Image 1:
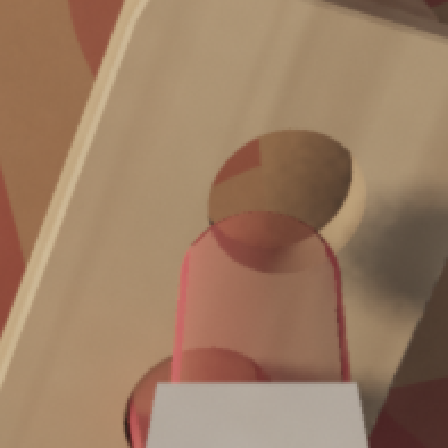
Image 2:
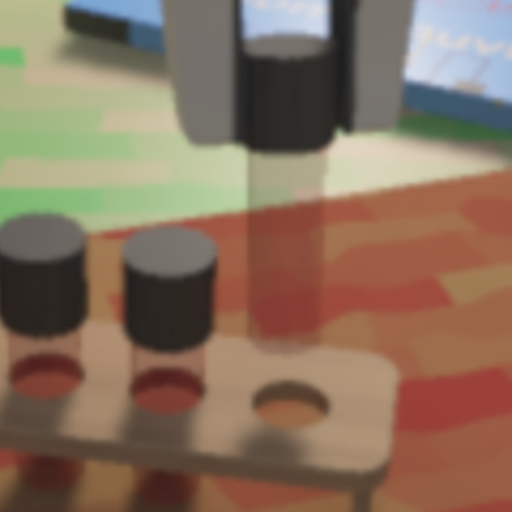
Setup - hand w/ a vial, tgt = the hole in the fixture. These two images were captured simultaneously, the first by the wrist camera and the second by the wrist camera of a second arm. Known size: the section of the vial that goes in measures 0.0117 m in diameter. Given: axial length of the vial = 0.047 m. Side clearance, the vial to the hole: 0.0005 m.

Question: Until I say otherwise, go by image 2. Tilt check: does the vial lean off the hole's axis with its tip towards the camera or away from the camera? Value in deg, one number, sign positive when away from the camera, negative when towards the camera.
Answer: -10
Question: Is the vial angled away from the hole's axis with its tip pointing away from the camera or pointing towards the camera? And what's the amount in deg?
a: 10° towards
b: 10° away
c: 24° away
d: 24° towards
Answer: a
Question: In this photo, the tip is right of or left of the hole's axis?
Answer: left
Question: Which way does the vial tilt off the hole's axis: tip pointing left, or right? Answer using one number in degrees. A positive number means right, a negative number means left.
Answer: +4
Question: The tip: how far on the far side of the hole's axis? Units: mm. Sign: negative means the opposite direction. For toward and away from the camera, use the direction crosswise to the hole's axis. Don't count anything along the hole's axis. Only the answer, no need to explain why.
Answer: +3.7
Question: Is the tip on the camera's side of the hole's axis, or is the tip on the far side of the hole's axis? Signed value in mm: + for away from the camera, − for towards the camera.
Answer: +3.7
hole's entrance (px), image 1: (287, 202)
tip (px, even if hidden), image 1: (260, 275)
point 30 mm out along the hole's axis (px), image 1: (388, 438)
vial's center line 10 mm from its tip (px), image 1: (260, 356)
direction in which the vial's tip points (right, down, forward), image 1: [0.00, -0.32, 0.95]
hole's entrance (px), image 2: (290, 403)
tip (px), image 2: (285, 341)
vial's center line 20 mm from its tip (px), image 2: (285, 220)
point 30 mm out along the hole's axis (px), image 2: (303, 241)
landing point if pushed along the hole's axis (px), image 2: (281, 389)
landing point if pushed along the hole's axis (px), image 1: (237, 212)
